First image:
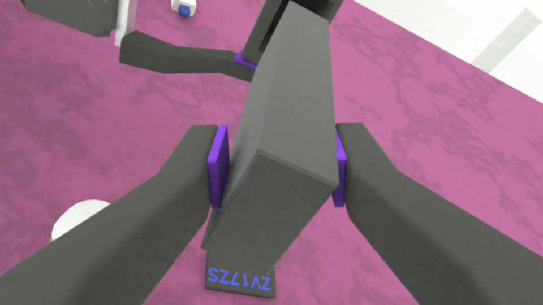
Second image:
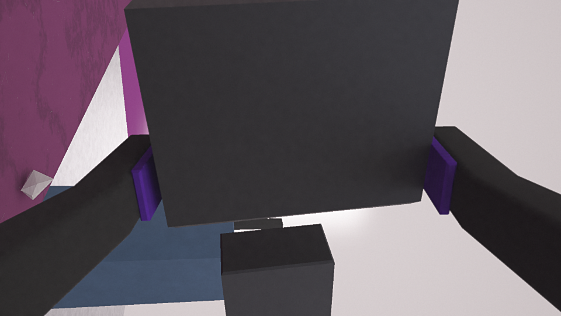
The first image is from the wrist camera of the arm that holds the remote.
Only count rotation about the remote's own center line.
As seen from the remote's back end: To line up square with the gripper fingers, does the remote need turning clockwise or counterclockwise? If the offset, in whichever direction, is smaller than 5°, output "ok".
Counterclockwise
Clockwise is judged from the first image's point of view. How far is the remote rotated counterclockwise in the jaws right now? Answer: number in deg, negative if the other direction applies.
-27
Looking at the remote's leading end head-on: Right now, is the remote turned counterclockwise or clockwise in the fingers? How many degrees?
Counterclockwise, 27°
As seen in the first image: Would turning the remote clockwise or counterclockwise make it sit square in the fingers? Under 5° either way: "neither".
Counterclockwise
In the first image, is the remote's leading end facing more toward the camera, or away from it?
Away
